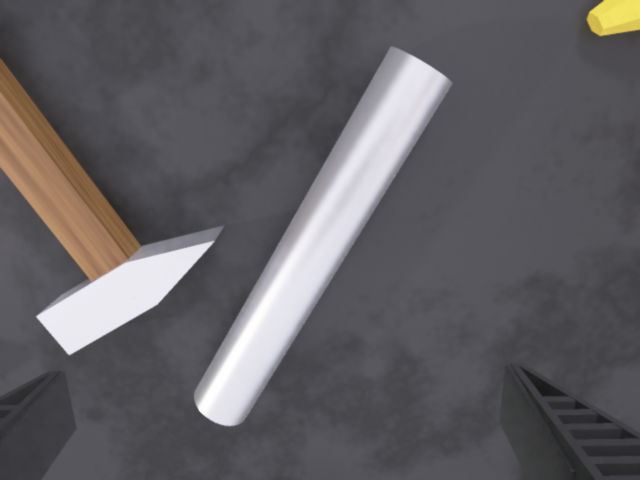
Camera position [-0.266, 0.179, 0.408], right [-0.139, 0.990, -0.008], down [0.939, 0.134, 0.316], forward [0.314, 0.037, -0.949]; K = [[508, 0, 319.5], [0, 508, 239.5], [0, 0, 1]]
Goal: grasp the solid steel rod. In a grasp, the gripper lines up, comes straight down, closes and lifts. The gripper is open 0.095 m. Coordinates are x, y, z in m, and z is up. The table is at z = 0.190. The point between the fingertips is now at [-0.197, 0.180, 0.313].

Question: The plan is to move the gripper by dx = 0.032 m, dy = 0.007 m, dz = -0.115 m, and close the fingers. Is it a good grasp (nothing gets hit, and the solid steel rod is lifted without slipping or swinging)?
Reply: No.

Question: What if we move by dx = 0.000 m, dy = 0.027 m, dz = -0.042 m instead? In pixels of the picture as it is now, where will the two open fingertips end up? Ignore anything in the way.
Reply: [227, 325] and [543, 319]

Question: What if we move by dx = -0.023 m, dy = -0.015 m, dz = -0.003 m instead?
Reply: [5, 294] and [455, 285]

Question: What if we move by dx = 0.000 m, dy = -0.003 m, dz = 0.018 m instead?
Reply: [11, 455] and [517, 448]

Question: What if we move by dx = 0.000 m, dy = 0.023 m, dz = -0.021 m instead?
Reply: [196, 361] and [560, 355]

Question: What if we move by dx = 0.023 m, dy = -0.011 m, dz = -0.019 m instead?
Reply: [65, 423] and [418, 418]
